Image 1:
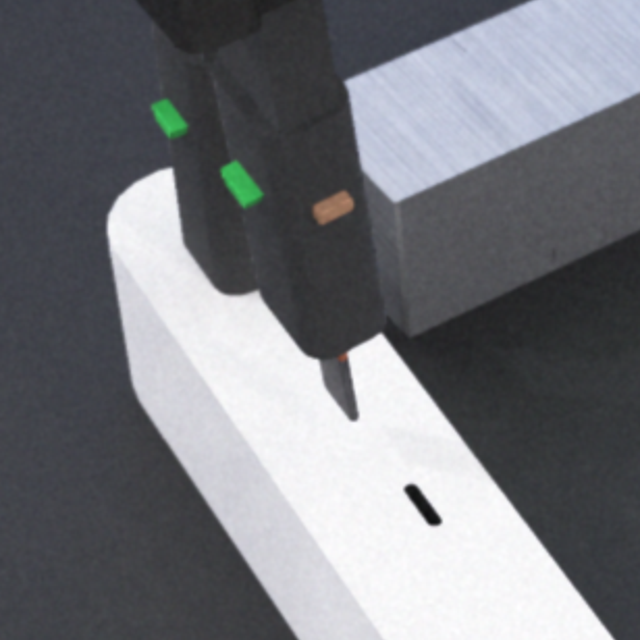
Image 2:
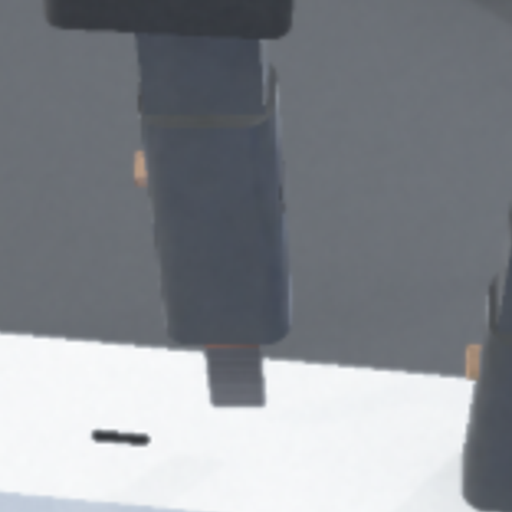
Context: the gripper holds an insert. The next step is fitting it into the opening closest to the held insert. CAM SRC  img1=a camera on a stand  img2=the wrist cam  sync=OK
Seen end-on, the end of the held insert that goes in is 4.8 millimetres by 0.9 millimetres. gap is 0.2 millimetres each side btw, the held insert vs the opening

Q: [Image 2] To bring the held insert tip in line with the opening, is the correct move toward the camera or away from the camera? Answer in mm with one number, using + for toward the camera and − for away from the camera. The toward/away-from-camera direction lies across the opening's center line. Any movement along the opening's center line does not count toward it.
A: 1

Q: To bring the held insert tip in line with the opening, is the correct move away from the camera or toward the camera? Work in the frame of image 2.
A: Toward

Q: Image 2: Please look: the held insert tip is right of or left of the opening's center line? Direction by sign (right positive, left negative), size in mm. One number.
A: 10

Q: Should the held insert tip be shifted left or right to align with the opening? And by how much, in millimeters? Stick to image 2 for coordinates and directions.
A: 10 mm left

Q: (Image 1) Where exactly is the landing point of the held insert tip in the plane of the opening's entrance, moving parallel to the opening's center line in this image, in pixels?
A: x=345, y=437

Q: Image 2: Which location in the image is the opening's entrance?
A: x=120, y=437

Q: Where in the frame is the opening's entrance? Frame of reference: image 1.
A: x=422, y=505

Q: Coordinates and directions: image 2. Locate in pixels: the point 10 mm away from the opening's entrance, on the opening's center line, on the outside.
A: x=118, y=371

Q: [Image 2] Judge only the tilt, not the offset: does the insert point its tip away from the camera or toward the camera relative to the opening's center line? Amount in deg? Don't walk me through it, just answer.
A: 6 degrees toward

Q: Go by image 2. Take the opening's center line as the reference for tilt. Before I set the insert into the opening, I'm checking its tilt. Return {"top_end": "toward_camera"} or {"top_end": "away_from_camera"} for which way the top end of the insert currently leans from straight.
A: {"top_end": "away_from_camera"}

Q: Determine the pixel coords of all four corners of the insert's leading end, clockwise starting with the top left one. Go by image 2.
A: x=210, y=399, x=267, y=399, x=266, y=408, x=209, y=408

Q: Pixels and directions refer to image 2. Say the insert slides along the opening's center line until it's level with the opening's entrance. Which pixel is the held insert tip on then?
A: x=237, y=429

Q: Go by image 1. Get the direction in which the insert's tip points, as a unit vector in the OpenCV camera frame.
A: [0.04, 0.60, 0.80]

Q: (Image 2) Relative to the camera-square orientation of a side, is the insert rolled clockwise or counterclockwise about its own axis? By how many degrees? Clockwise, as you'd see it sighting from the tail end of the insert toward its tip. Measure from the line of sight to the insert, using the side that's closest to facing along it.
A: 8 degrees clockwise

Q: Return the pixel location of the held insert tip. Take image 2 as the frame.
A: x=238, y=404

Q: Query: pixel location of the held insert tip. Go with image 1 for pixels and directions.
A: x=341, y=402

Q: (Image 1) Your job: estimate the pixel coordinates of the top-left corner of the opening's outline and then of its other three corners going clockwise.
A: x=400, y=487, x=414, y=481, x=445, y=523, x=430, y=529

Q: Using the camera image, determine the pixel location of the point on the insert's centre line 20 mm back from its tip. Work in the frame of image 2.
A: x=222, y=241

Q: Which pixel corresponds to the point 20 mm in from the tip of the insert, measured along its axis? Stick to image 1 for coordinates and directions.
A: x=309, y=234

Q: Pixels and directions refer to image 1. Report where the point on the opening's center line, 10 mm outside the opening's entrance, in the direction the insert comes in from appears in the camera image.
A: x=415, y=413

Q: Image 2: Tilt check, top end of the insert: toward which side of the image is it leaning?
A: Left

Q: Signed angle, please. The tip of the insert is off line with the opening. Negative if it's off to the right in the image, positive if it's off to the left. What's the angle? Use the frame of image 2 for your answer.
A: -5°

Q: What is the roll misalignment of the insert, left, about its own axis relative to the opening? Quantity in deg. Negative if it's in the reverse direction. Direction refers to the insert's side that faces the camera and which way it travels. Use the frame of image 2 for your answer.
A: -3

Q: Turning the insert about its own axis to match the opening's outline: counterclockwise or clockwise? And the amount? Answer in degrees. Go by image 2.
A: 3 degrees clockwise

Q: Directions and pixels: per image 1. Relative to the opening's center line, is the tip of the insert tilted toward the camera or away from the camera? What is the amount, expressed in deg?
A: 7 degrees away

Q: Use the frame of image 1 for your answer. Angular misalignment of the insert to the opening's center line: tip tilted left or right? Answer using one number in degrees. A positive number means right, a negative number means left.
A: 3
